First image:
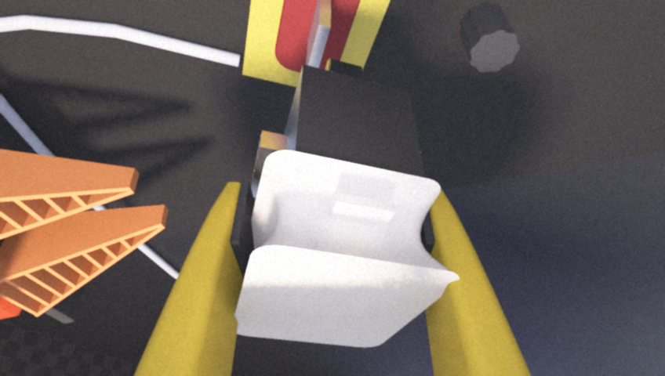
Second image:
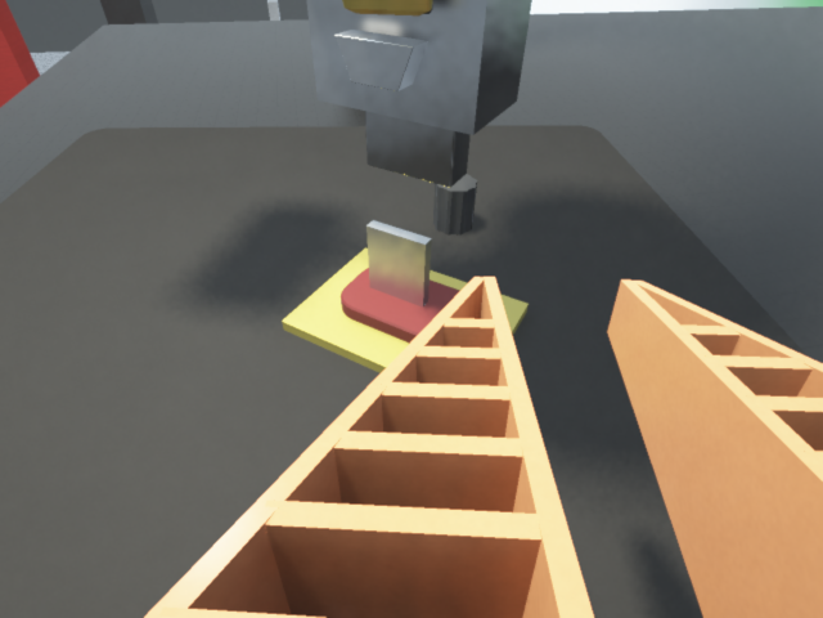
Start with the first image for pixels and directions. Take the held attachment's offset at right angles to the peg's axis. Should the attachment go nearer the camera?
Yes
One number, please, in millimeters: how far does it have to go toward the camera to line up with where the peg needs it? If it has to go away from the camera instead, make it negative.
+4.0 mm
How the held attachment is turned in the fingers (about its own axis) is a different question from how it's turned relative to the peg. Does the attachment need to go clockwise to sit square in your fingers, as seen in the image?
No
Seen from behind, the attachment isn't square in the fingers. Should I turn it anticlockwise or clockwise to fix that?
anticlockwise
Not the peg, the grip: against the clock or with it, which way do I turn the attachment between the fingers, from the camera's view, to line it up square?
against
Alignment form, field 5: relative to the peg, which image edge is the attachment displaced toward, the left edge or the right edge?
Right edge
